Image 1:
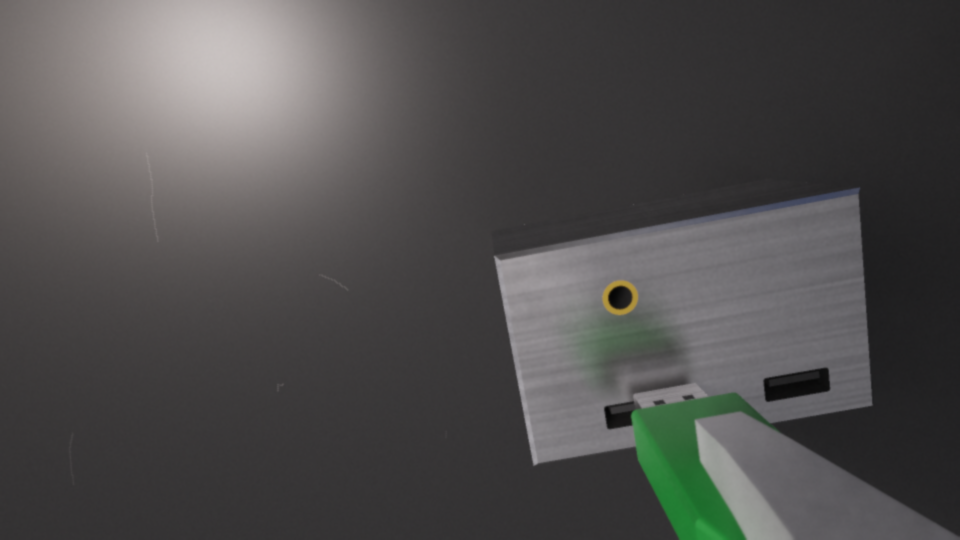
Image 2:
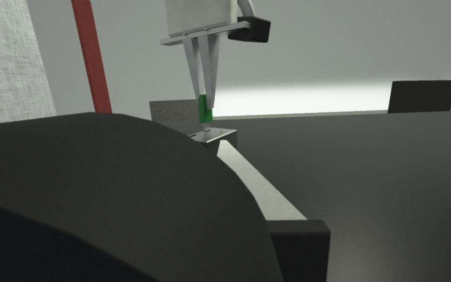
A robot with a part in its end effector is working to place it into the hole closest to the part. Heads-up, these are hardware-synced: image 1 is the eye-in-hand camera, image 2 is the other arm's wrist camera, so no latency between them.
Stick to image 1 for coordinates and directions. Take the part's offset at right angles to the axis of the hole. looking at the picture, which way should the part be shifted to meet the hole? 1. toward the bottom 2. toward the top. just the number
1
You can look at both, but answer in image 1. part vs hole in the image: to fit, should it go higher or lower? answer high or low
low
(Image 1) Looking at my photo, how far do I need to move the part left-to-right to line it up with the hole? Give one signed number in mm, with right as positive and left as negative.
-5 mm
